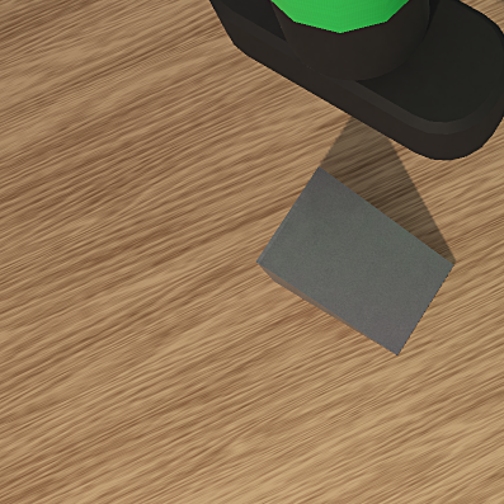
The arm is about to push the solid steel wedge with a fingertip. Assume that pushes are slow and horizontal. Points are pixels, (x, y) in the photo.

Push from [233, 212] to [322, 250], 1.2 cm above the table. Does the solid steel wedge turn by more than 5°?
No.
